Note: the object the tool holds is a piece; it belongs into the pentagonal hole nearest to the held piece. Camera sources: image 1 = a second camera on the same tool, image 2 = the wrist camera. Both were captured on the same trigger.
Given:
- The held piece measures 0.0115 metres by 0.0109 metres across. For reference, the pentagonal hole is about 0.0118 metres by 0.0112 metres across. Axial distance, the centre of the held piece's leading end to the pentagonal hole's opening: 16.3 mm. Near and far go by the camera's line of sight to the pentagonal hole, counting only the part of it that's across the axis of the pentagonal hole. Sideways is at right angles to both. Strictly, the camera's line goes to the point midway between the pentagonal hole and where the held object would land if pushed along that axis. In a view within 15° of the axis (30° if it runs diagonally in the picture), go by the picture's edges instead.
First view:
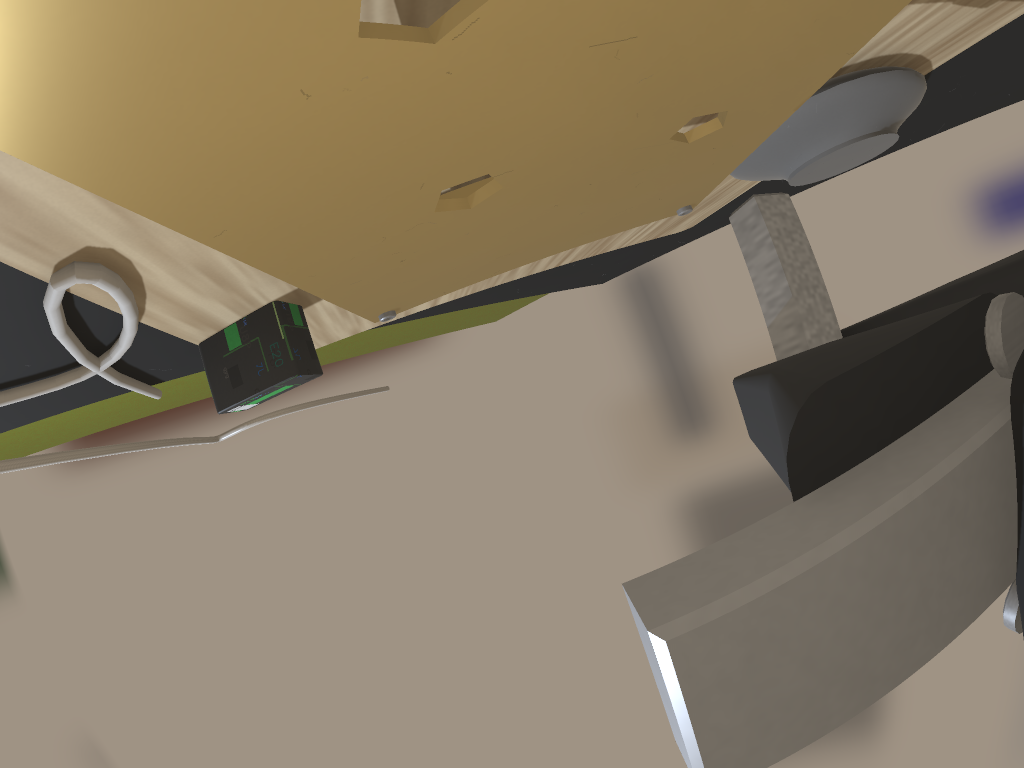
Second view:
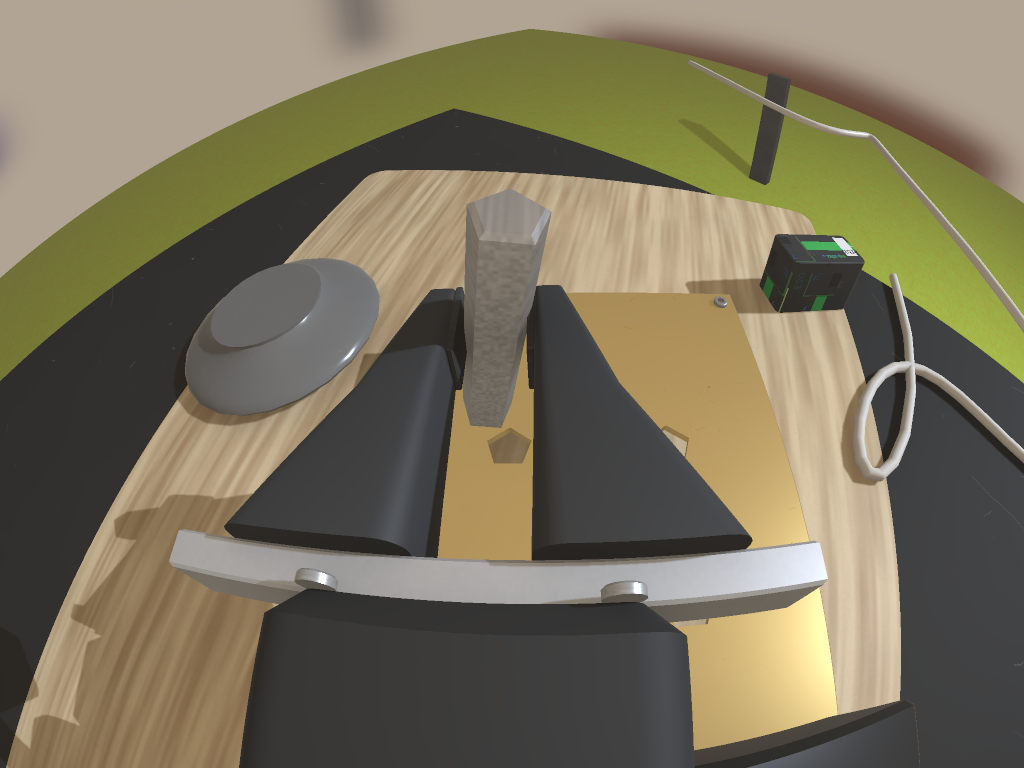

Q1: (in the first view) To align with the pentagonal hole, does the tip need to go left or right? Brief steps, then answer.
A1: Tip at (758, 205), pentagonal hole at (700, 127)
Gap along the axis ≈ 16.3 mm
Pushed straight in, it lands at (718, 124)
Its miss has a component of 17.2 px right
Scale that way ≈ 5.38 px/mm
Offset = 17.2 / 5.38 = 3.2 mm
Answer: Left
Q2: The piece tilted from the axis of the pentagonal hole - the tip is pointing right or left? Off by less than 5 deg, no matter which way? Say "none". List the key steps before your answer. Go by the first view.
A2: Tip at (758, 205)
20 mm back along its center line: (799, 313)
If it were straight, that would be at (802, 314)
The difference has a component of 3.0 px left
At about 5.68 px/mm, that's 3.0 / 5.68 = 0.5 mm
Its back end leans asin(0.5 / 20) = 1° that way, so its tip points right
Answer: none
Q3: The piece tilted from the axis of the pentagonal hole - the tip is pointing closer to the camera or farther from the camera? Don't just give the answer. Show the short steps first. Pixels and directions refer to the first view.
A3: If it were straight, the piece would be seen about 81° from end-on
It's seen about 67° from end-on
Its back end leans 81 - 67 = 14° closer to the camera, so its tip points farther from the camera
Answer: Farther
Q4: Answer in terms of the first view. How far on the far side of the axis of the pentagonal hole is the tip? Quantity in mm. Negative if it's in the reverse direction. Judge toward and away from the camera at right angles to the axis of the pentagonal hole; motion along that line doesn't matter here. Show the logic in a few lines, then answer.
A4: The first view: tip at (758, 205), pentagonal hole at (700, 127)
The second view: tip at (486, 409), pentagonal hole at (508, 446)
Let g be the gap along the axis, d the offset away from the first view's camera, and s the offset to the right in the first view
s ≈ 3.2 mm
In the first view it looks 16.2 mm out along the axis: 0.94 g + 0.33 d - 0.01 s = 16.2
In the second view it looks 9.5 mm out along the axis: 0.54 g + 0.76 d - 0.36 s = 9.5
Solving: g = 16.5 mm, d = 2.3 mm
Answer: +2.3
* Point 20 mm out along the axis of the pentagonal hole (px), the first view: (750, 230)
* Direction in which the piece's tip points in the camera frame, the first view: [-0.19, -0.96, 0.19]
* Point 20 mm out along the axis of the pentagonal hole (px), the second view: (502, 400)
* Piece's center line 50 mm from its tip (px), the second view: (503, 263)
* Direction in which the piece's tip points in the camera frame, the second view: [-0.09, 0.47, 0.88]
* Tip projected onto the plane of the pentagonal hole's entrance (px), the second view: (493, 446)
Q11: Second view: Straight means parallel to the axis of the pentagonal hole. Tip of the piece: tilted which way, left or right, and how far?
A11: 7° to the left
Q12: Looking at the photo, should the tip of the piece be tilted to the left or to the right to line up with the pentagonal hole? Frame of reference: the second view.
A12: To the right.
